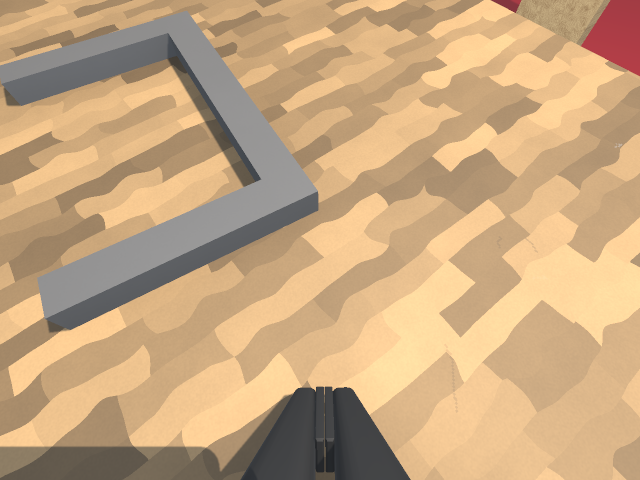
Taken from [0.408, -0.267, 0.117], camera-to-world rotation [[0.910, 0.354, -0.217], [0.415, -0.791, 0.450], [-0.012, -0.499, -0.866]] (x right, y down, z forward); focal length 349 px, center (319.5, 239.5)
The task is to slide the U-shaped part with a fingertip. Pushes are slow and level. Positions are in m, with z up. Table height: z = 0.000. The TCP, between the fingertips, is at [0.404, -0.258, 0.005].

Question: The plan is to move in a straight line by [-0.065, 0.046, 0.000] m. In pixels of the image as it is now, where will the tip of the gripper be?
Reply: [220, 208]

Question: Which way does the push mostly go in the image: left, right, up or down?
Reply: up

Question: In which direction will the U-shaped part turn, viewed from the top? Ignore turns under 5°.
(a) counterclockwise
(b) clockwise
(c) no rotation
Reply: c
